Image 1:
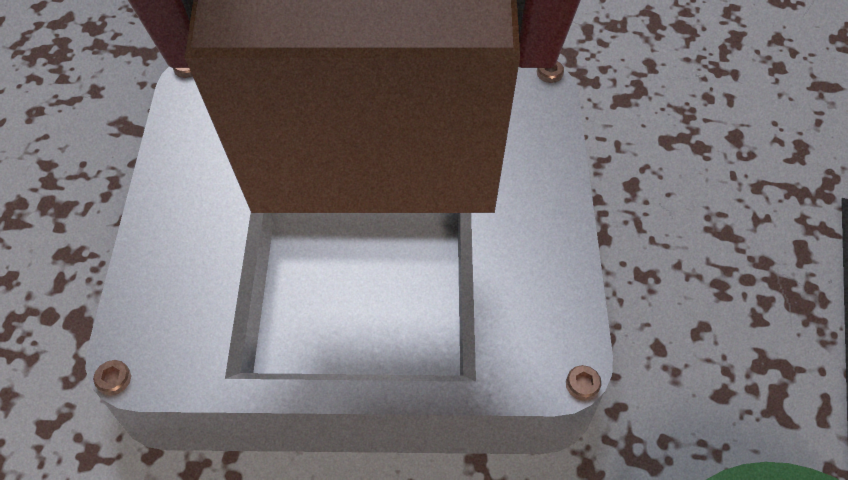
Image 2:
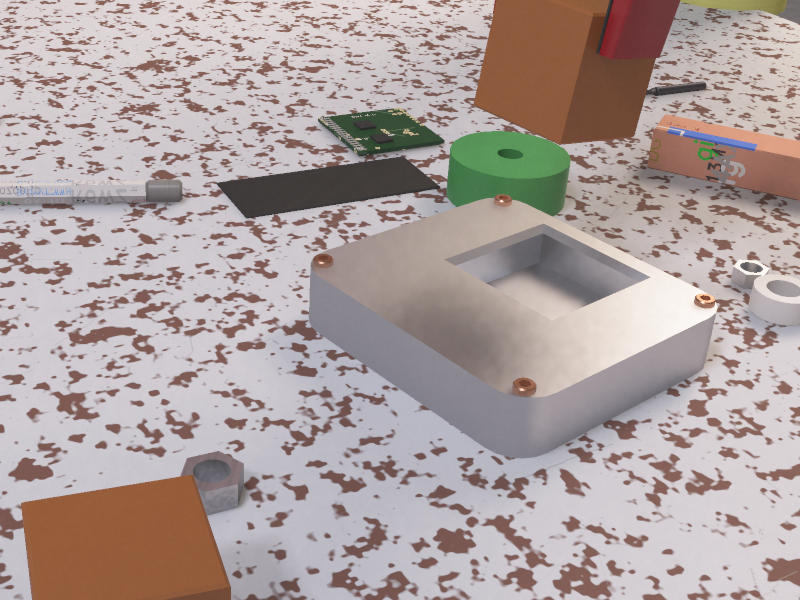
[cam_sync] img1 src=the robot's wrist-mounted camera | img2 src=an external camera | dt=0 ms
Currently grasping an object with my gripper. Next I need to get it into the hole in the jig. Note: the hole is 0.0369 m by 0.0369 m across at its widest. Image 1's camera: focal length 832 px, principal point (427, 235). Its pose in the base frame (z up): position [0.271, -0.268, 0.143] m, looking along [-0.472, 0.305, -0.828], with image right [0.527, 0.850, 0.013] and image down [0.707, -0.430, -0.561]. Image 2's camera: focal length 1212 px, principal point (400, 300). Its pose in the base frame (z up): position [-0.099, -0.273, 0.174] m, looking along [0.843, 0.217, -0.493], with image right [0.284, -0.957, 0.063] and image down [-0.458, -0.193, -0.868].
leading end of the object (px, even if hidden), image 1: (376, 113)
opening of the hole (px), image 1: (357, 273)
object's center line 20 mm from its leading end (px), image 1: (366, 14)
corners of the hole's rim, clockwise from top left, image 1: (264, 188), (460, 190), (463, 370), (238, 368)
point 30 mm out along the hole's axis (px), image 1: (345, 165)
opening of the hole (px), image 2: (547, 268)
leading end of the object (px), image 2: (553, 122)
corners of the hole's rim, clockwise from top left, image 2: (454, 260), (543, 227), (641, 276), (551, 315)
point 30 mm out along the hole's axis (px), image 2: (561, 169)
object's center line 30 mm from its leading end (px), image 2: (581, 10)
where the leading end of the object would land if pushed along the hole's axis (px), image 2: (534, 261)
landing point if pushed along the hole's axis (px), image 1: (385, 274)

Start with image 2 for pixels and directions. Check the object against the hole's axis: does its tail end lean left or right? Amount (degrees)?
right, 6 deg

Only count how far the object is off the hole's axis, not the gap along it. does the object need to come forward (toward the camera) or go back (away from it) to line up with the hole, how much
forward, 3 mm

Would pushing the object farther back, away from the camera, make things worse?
Yes

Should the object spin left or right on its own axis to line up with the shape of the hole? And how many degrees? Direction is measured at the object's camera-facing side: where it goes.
0 deg

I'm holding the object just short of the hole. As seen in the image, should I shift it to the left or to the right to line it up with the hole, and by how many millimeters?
To the right, 4 mm

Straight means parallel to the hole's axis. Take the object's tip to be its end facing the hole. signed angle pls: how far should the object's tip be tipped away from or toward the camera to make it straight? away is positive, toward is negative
+7°

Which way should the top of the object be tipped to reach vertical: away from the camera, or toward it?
toward

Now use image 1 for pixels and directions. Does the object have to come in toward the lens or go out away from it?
out
